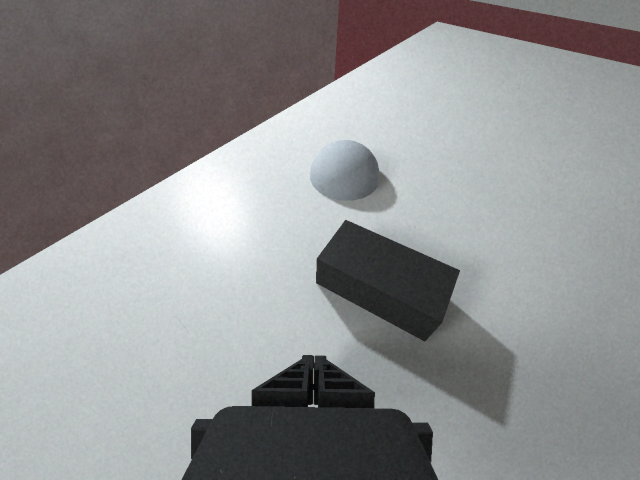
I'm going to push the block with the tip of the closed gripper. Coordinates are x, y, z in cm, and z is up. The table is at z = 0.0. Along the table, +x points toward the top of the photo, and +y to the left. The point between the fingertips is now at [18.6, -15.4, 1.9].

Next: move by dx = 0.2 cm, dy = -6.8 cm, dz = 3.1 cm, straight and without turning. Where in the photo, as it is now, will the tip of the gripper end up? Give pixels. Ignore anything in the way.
[452, 350]

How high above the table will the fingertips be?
5.0 cm

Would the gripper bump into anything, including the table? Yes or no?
No
